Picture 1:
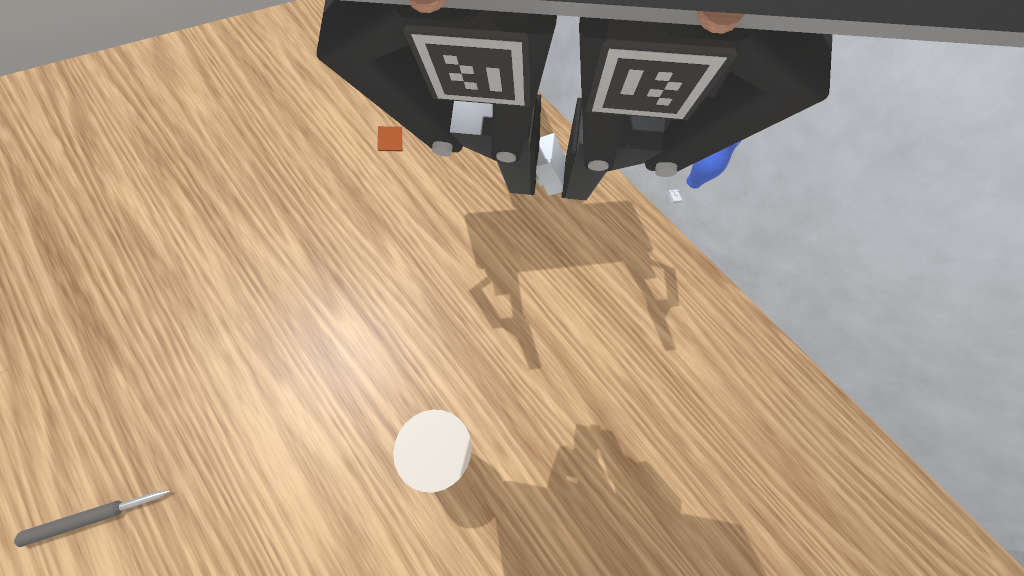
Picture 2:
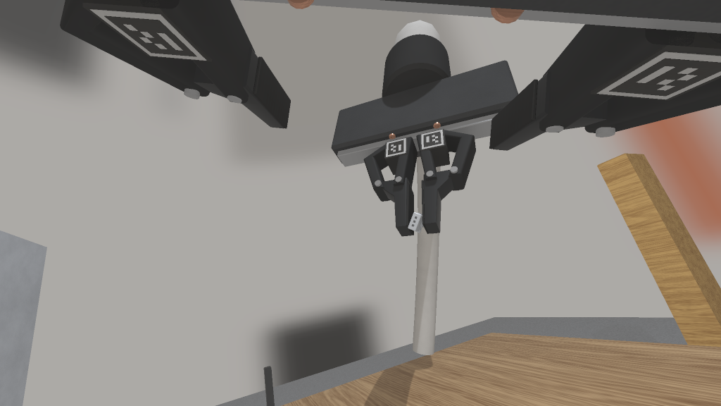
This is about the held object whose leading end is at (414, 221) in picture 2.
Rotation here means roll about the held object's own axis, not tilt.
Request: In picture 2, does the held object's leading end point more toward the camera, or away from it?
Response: toward
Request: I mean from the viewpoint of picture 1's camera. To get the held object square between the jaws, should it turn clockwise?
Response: yes
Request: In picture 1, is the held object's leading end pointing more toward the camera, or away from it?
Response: away
